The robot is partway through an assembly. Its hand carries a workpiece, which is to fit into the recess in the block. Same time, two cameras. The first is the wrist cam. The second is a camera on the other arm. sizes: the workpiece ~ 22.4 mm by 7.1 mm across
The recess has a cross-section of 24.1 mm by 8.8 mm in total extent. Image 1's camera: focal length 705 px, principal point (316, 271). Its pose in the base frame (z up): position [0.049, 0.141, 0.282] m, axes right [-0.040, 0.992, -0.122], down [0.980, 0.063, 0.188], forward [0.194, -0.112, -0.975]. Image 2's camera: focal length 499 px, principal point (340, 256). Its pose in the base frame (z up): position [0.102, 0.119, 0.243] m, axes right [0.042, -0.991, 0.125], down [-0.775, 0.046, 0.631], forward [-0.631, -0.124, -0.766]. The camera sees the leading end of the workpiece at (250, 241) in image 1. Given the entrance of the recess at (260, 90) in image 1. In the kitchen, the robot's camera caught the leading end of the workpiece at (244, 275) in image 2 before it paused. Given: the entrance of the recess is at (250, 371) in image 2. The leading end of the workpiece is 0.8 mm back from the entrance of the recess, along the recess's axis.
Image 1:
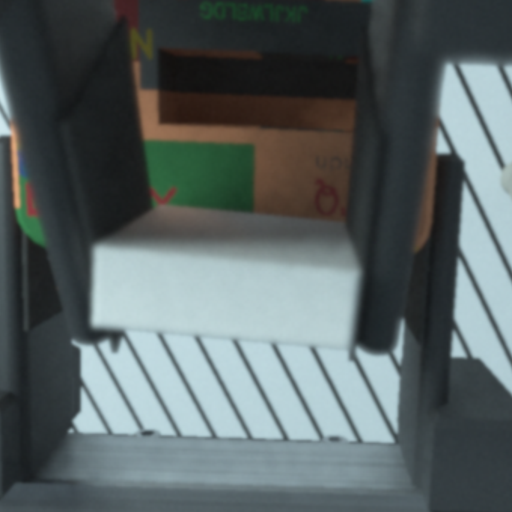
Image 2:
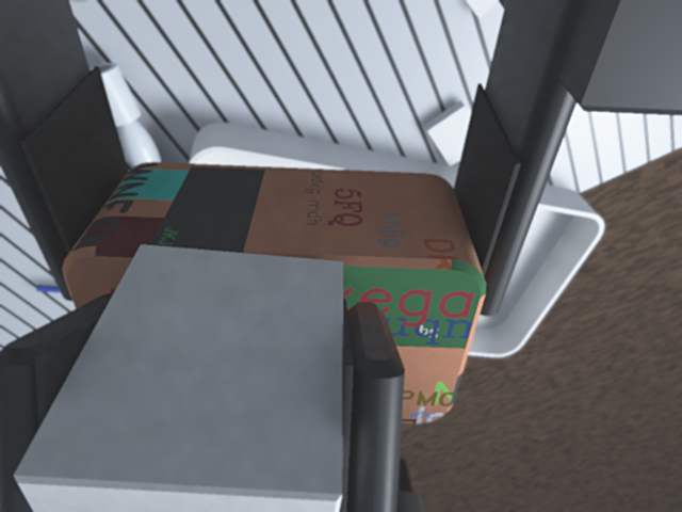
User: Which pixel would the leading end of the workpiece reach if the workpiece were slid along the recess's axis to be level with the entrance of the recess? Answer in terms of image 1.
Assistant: (251, 240)
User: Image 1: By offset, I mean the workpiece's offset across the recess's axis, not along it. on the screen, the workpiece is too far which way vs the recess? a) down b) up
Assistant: a
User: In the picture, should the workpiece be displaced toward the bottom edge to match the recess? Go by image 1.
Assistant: No
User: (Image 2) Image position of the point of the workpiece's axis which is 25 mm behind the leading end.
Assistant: (191, 485)
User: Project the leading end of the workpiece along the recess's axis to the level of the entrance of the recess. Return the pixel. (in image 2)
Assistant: (245, 271)
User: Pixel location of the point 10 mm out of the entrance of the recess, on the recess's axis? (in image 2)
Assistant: (237, 436)
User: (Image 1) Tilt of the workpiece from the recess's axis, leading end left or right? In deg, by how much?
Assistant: 0°
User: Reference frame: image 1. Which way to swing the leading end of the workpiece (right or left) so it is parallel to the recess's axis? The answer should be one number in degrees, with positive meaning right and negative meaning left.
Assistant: 0
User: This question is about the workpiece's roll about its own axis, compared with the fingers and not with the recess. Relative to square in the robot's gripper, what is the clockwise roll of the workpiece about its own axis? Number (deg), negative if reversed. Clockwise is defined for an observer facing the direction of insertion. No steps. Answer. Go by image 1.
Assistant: 3
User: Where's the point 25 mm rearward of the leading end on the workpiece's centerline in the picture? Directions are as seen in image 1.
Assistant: (228, 293)
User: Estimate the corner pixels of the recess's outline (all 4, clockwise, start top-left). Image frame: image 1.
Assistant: (157, 47), (364, 56), (359, 133), (157, 124)
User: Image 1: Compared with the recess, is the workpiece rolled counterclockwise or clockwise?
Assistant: Clockwise
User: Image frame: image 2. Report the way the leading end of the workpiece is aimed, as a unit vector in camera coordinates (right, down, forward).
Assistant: [0.01, -0.61, 0.79]
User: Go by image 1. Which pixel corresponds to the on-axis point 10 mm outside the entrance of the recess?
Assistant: (253, 88)
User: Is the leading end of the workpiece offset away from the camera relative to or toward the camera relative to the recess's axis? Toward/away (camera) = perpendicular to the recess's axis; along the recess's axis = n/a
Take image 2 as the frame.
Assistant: Toward
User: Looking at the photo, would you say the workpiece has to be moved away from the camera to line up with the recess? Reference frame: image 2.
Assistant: Yes
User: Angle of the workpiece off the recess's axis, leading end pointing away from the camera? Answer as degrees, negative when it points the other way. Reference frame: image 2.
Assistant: 0
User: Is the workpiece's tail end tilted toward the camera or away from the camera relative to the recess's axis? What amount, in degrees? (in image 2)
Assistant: 0°
